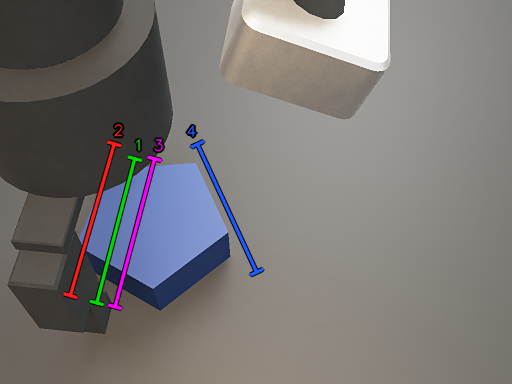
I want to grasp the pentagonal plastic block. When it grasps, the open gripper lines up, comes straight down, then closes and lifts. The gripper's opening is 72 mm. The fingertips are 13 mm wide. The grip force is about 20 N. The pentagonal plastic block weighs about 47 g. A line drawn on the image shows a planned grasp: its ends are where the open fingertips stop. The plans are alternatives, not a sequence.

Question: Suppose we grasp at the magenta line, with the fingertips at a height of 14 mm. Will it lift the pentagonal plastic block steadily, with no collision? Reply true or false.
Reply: true

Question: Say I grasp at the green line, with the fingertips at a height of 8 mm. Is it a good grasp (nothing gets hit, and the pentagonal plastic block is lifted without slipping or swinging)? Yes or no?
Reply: Yes
